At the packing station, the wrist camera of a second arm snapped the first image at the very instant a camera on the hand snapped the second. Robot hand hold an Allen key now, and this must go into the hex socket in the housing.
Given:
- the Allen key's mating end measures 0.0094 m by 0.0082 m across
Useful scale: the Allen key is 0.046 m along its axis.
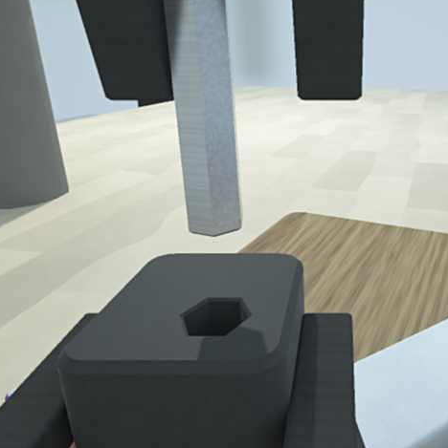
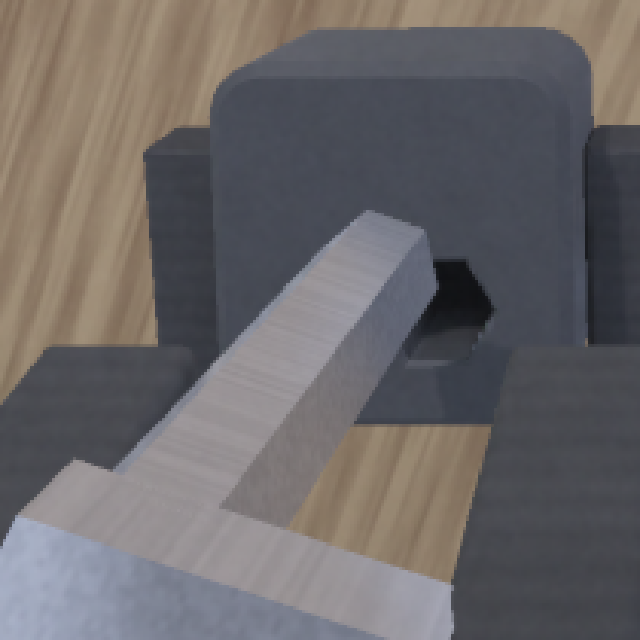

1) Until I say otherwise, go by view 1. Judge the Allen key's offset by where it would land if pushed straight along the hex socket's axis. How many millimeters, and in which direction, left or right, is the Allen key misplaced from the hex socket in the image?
1.5 mm, right

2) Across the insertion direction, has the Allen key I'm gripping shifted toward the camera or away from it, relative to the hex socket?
It has shifted away from the camera.

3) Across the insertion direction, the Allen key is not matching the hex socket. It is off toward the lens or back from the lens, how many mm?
Back from the lens, 8.3 mm.

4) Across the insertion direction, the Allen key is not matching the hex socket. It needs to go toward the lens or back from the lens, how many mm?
Toward the lens, 8.3 mm.

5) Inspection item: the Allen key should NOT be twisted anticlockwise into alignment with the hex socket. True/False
False
